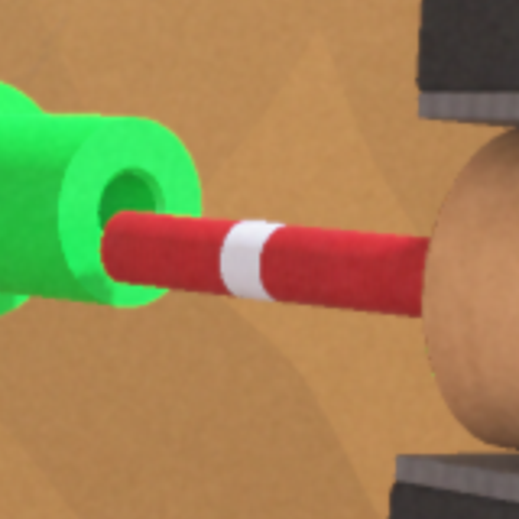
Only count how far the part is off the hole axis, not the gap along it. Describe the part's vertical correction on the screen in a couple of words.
Move it up
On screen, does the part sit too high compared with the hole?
No
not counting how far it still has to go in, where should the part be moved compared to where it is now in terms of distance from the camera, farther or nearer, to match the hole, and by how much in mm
farther, 1.7 mm
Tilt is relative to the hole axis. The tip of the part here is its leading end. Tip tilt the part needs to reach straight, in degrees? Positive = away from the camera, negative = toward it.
+5°
